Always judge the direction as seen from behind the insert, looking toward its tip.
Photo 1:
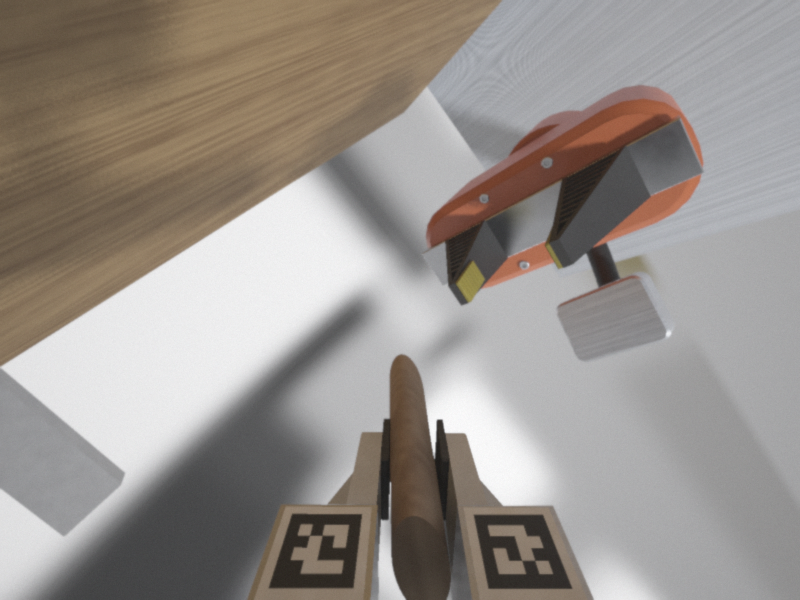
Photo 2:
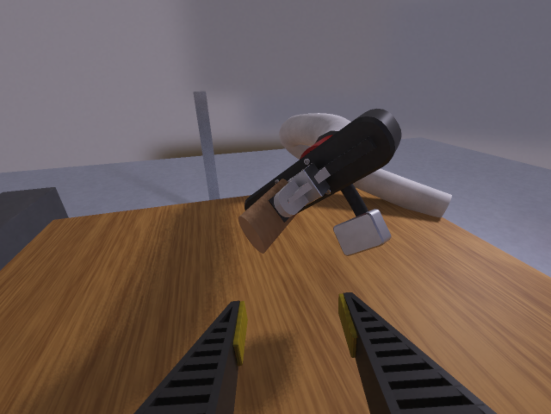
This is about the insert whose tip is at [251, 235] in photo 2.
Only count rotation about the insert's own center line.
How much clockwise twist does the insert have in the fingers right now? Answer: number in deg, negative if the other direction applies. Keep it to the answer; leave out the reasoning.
-9
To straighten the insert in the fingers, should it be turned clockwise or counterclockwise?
Clockwise
